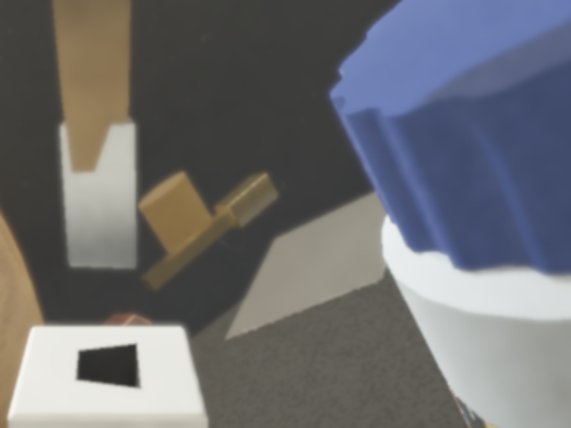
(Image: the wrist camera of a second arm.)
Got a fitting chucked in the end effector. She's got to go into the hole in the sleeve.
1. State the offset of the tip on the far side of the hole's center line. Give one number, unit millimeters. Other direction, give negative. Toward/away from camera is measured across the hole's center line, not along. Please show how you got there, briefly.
Tip at (102, 255), hole at (107, 364)
Gap along the axis ≈ 9.9 mm
Pushed straight in, it lands at (103, 370)
Its miss has a component of 6.0 px closer to the camera
Scale that way ≈ 4.32 px/mm
Offset = 6.0 / 4.32 = 1.4 mm
So: -1.4
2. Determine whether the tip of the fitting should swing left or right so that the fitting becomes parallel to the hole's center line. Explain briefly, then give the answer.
Tip at (102, 255)
10 mm back along its center line: (97, 116)
If it were straight, that would be at (102, 116)
The difference has a component of 4.9 px left
At about 13.6 px/mm, that's 4.9 / 13.6 = 0.4 mm
Its back end leans asin(0.4 / 10) = 2° that way, so its tip points right
So: left
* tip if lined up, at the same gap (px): (107, 251)
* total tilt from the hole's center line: 3 degrees
